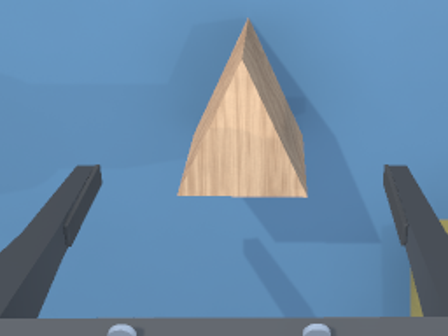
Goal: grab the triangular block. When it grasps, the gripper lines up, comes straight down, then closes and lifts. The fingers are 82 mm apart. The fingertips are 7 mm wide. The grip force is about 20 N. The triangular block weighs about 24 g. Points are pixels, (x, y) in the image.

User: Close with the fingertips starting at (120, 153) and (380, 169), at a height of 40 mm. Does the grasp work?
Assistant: No
